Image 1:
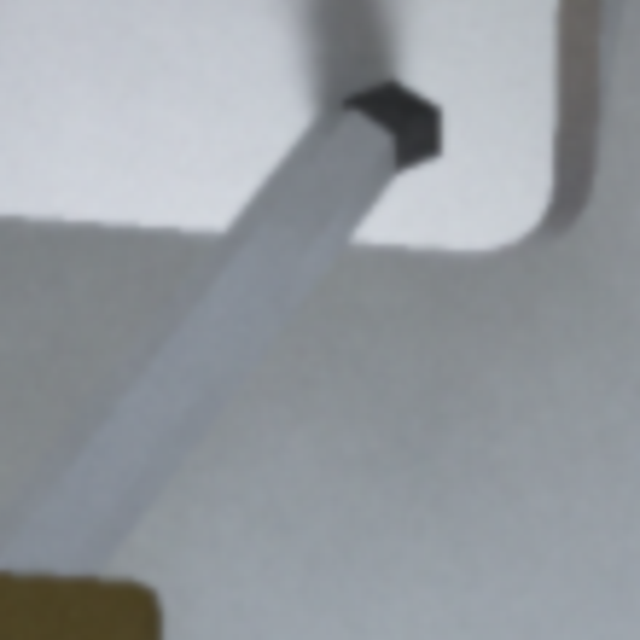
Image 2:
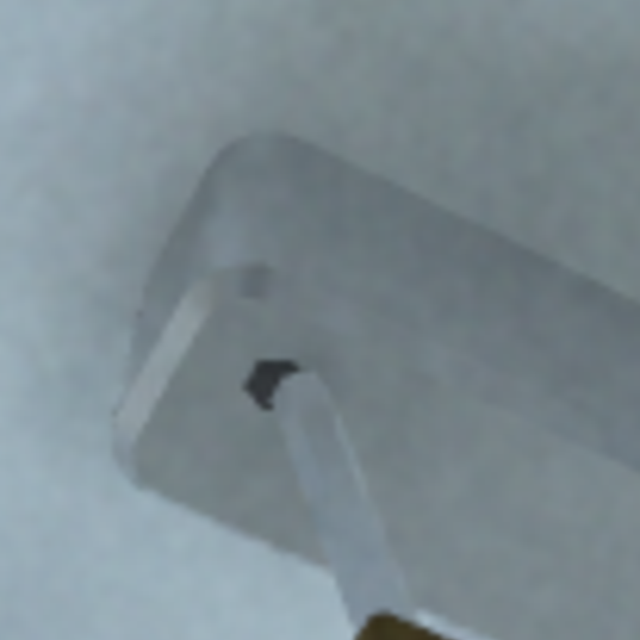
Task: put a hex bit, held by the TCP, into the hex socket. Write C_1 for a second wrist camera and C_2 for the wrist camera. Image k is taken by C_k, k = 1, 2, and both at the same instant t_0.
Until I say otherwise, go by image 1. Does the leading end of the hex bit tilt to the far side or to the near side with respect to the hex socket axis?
near side
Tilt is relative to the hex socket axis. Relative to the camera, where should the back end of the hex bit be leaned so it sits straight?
Toward the camera
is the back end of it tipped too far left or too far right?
left
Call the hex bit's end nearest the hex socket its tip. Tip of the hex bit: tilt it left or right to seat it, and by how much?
Left by 13°
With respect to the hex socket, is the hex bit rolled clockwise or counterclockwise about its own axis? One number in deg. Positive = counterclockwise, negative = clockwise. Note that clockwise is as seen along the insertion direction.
0
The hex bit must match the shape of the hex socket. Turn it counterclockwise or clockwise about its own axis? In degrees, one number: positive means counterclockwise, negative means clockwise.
0
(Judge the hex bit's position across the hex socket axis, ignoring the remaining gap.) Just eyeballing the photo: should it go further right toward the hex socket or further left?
It should go further right.
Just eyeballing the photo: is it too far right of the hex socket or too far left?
It's too far left.
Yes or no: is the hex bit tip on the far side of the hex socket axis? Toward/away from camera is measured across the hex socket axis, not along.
yes
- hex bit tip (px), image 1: [357, 145]
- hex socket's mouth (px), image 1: [393, 128]
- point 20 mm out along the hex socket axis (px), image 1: [320, 385]
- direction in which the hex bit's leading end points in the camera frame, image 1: [0.27, -0.61, 0.75]
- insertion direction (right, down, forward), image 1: [0.00, -0.59, 0.81]
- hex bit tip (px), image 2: [299, 392]
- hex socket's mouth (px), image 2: [277, 385]
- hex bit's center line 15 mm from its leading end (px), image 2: [348, 524]
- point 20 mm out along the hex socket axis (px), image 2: [256, 557]
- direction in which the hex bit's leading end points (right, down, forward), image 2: [-0.26, -0.54, 0.80]
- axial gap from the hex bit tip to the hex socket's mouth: 0.6 mm
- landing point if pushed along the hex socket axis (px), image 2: [299, 387]
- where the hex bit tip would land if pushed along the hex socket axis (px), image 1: [359, 138]
